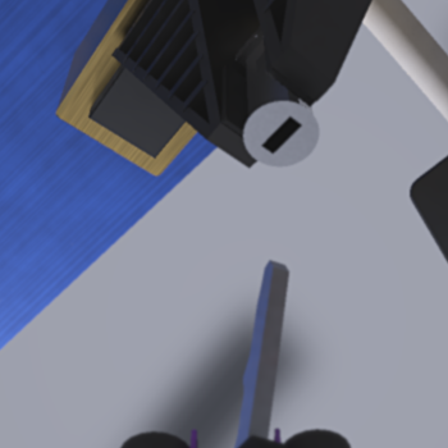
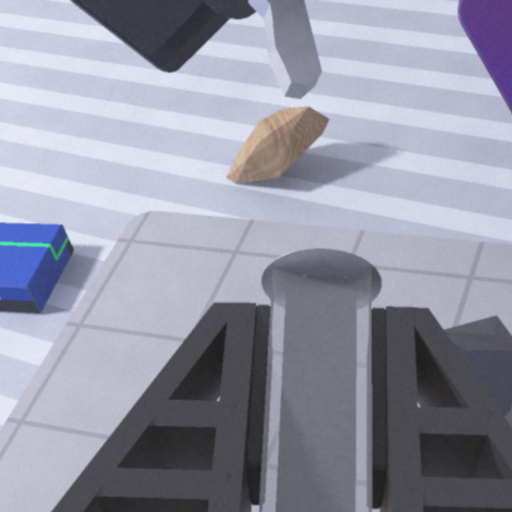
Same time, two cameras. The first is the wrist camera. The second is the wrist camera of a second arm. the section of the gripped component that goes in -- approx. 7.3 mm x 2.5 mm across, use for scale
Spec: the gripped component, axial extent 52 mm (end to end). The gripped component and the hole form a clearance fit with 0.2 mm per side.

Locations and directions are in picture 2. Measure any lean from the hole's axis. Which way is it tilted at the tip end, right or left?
right
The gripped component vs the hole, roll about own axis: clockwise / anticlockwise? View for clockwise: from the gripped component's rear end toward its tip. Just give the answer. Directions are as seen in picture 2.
Anticlockwise
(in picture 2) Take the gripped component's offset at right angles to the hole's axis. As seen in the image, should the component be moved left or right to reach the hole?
Right
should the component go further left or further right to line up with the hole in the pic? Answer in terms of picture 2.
further right
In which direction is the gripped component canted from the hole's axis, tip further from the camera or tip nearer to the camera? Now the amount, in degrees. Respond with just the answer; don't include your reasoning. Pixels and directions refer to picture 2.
Nearer, 3 deg
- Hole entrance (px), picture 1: (281, 135)
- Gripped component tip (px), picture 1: (274, 266)
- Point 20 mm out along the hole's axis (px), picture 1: (288, 211)
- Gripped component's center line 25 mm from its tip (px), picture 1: (252, 422)
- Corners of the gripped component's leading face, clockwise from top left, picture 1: (269, 259), (285, 264), (280, 272), (264, 267)
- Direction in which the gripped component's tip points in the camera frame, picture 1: [0.13, -0.84, 0.53]
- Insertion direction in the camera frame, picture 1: [-0.03, -0.78, 0.63]
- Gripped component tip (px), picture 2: (295, 90)
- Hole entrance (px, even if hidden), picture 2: (321, 283)
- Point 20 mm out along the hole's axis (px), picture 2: (325, 145)
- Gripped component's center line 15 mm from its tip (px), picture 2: (278, 12)
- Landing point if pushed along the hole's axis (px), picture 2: (286, 282)
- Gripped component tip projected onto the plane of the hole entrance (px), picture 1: (267, 149)
